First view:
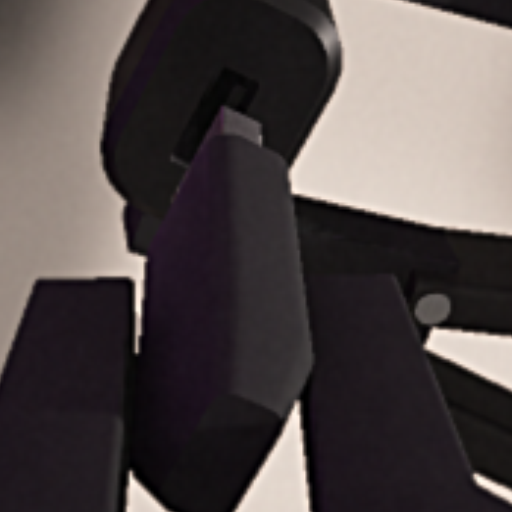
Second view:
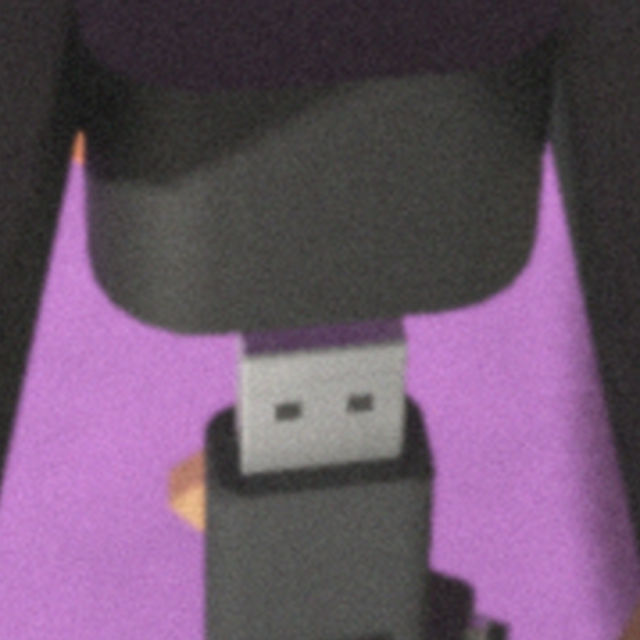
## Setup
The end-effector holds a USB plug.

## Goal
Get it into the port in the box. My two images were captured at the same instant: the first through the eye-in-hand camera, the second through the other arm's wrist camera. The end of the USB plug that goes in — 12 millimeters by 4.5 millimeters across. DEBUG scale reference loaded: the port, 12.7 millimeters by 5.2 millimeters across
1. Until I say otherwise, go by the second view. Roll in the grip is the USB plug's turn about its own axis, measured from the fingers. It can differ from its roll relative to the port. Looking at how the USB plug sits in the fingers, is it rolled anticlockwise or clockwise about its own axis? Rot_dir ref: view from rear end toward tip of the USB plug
Clockwise
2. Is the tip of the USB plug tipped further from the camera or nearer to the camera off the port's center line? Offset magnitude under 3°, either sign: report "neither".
neither
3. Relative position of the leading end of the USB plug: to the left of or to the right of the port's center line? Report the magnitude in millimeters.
0 mm
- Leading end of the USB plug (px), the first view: [215, 161]
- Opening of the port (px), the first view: [214, 121]
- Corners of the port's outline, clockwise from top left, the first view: [219, 64], [261, 83], [209, 178], [168, 159]
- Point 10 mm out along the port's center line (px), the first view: [215, 160]
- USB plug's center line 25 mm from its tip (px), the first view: [217, 281]
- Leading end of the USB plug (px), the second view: [322, 325]
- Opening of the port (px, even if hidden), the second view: [324, 219]
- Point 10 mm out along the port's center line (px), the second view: [321, 323]
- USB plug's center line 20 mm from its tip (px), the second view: [315, 513]
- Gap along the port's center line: 10 mm
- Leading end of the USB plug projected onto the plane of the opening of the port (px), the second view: [325, 219]
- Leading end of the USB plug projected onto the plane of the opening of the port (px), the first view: [214, 122]
